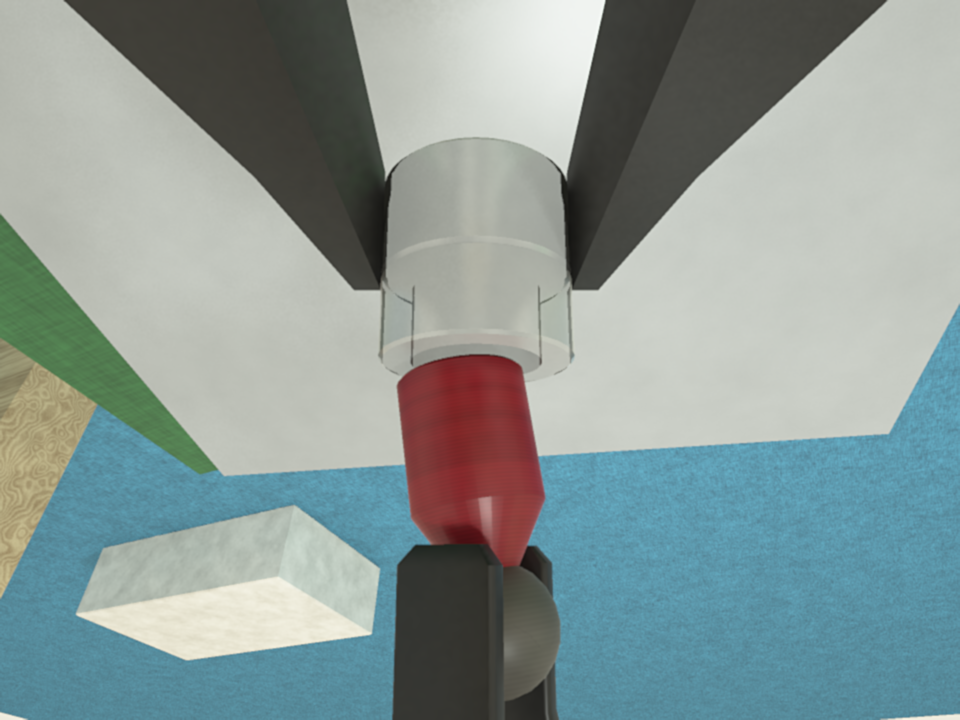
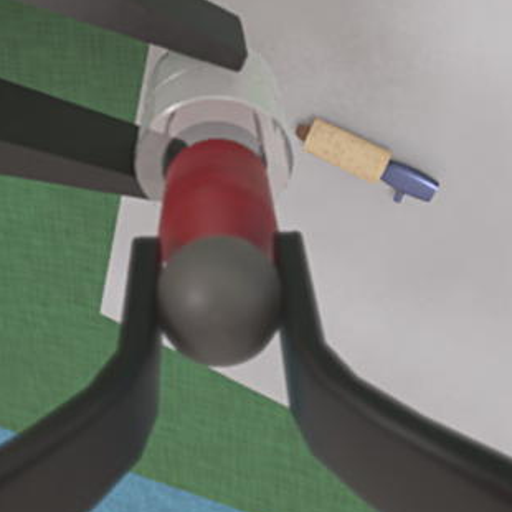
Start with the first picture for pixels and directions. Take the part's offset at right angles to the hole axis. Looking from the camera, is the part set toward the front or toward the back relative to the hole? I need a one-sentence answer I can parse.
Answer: It is set toward the back.
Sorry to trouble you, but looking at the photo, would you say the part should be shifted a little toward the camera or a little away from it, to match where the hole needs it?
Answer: toward
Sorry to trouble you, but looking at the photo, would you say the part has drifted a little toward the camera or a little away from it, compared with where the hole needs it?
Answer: away
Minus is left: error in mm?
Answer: -2.0 mm
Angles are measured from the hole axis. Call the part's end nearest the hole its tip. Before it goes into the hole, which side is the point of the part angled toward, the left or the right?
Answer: It's angled toward the left.
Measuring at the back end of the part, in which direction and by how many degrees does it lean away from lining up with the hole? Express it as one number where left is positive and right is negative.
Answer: -8°
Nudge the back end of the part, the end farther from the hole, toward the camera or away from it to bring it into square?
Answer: Away from it
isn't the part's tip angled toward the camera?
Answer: no
